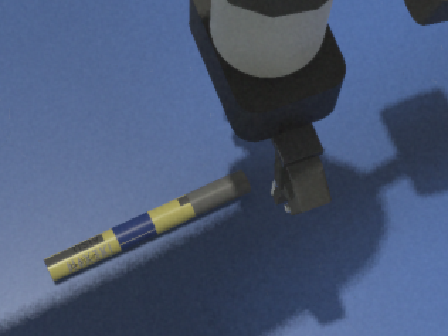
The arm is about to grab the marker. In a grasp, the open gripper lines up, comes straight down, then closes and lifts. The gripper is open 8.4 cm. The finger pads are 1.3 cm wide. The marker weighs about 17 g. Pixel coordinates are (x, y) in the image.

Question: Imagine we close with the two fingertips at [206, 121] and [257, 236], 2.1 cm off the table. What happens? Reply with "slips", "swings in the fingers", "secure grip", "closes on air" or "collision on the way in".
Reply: closes on air
